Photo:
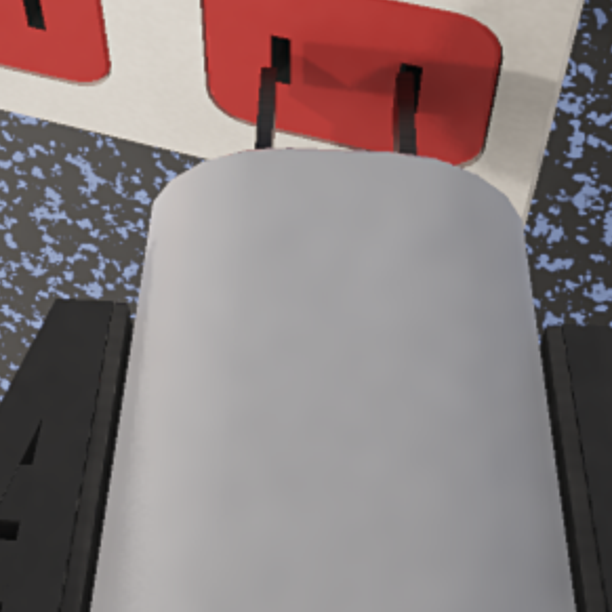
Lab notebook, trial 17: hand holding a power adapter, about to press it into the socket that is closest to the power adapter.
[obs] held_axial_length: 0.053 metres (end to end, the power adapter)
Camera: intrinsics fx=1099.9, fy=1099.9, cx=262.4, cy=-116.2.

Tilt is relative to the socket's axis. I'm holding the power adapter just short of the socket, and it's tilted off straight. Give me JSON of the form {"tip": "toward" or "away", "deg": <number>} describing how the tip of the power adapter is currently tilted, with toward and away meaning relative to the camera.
{"tip": "away", "deg": 2}

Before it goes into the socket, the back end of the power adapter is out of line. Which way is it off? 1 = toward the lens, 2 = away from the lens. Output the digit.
1

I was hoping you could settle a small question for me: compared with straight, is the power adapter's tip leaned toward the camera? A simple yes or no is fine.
No

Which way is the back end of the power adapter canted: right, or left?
It's canted right.

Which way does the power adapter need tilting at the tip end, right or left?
Right
